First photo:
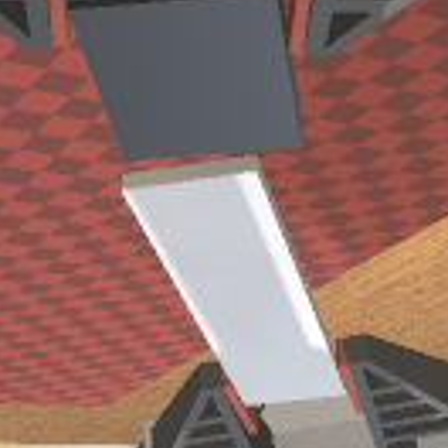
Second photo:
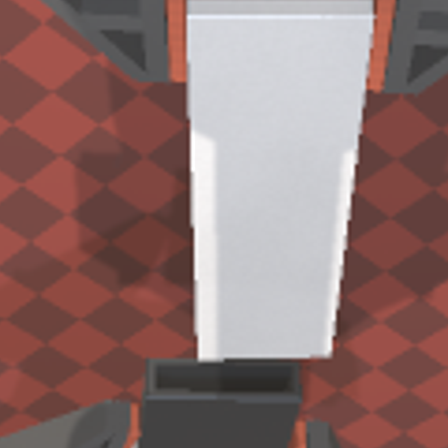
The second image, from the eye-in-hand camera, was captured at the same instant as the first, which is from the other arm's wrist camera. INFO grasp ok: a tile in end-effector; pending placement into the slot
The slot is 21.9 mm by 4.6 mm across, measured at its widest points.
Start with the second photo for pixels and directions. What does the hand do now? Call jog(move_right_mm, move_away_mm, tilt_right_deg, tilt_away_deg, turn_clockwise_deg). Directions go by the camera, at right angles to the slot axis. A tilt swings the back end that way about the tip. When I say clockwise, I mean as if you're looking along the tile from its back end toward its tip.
jog(-5.0, -1.2, 5, 2, -1)

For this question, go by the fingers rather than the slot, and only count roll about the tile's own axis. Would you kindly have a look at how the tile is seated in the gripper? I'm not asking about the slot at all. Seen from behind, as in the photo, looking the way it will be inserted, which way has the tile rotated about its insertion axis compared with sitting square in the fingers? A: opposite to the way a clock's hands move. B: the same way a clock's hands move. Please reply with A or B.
A
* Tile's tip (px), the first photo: (188, 172)
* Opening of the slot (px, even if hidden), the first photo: (213, 134)
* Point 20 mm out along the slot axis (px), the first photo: (234, 208)
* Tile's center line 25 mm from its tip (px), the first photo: (229, 256)
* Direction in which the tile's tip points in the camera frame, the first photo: [-0.21, -0.59, -0.78]
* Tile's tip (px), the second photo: (264, 350)
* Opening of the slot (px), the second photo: (224, 378)
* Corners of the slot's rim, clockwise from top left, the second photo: (154, 363), (292, 365), (294, 392), (154, 390)
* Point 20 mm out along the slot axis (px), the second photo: (237, 314)
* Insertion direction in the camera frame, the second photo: [-0.16, 0.63, 0.76]
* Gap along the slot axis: 9.1 mm
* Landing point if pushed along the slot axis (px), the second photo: (257, 378)
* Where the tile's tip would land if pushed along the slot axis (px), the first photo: (176, 137)
